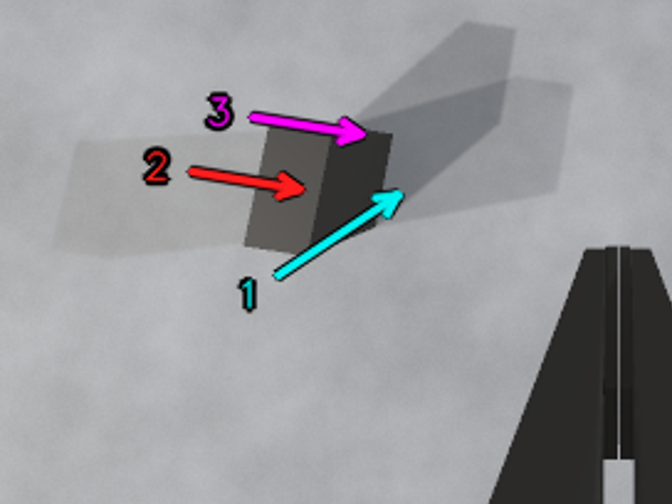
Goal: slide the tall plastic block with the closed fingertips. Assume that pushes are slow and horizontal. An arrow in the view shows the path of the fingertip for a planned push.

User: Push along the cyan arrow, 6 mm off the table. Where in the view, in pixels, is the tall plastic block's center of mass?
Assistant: (328, 182)

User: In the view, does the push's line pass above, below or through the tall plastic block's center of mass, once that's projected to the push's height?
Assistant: Below it

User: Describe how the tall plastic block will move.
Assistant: It slides, and turns counterclockwise by about 35° (seen from above).
